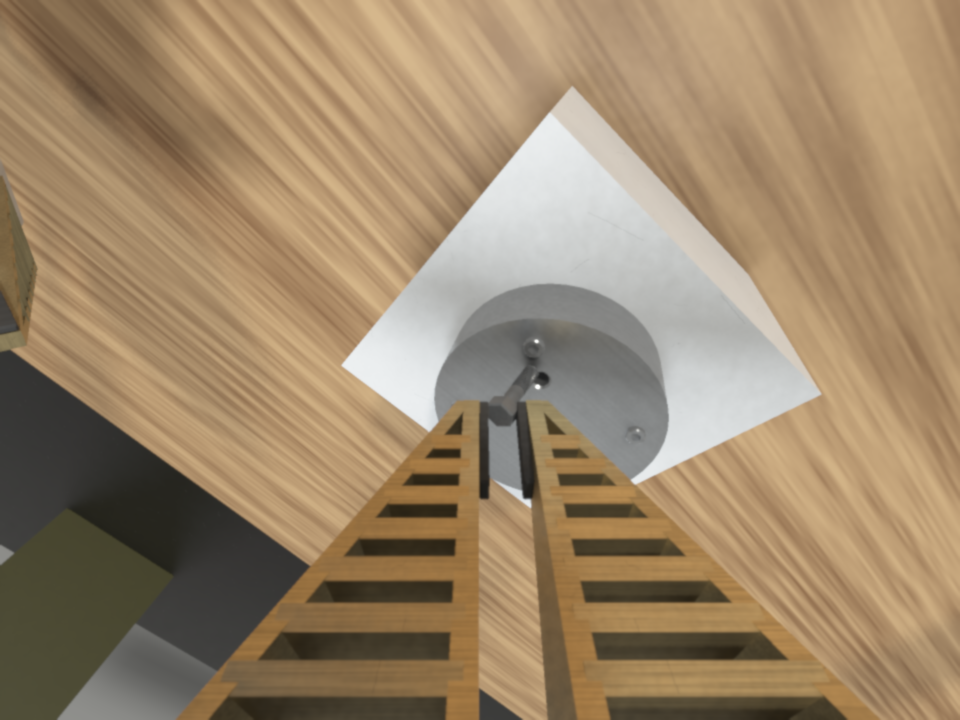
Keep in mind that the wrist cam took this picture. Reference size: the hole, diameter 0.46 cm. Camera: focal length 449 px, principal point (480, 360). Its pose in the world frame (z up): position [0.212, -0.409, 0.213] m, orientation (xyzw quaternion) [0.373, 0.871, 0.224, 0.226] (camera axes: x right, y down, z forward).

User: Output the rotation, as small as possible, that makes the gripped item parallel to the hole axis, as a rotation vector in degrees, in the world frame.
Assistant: [-12, -7, 0]
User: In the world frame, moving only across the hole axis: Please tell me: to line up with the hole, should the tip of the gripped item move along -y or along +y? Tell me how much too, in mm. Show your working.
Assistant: Move right ≈ 2.7 mm, along [-0.56, 0.83, 0.00]
Move to the far side ≈ 3.3 mm, along [0.83, 0.56, 0.00]
y: 2.7 × 0.83 + 3.3 × 0.56 = 4.1 mm
Answer: +y, 4.1 mm
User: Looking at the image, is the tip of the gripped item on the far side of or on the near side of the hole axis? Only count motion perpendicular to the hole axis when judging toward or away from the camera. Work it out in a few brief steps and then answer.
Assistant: Tip at (531, 371), hole at (540, 380)
Gap along the axis ≈ 1.7 mm
Pushed straight in, it lands at (532, 367)
Its miss has a component of 10.3 px to the near side
Scale that way ≈ 3.11 px/mm
Offset = 10.3 / 3.11 = 3.3 mm
Answer: Near side
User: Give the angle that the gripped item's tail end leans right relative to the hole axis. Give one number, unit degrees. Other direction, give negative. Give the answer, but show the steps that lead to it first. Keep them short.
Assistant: Tip at (531, 371)
10 mm back along its center line: (515, 392)
If it were straight, that would be at (525, 396)
The difference has a component of 10.5 px left
At about 4.27 px/mm, that's 10.5 / 4.27 = 2.5 mm
Its tail end leans asin(2.5 / 10) = 14° that way, so its tip points right
Answer: -14
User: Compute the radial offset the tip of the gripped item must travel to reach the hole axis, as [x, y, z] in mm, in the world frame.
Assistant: [1.2, 4.1, 0.0]
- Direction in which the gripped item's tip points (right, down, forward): [0.46, -0.48, 0.75]
